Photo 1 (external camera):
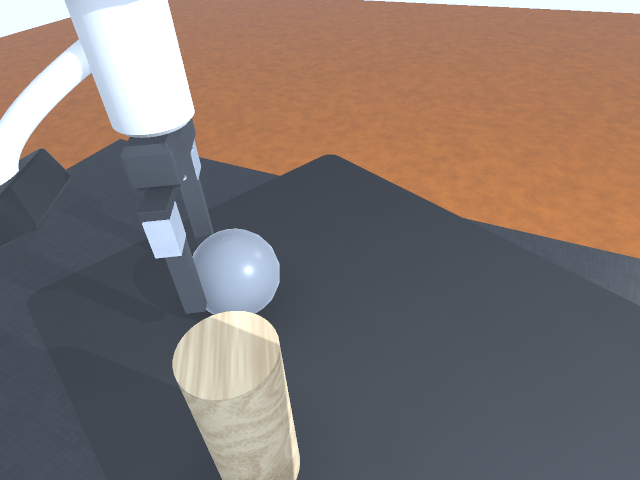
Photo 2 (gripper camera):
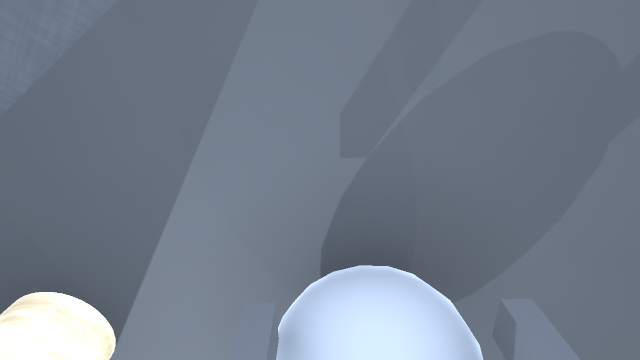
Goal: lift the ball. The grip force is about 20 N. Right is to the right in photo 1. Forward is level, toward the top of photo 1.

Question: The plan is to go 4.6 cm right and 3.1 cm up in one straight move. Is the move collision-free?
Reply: No
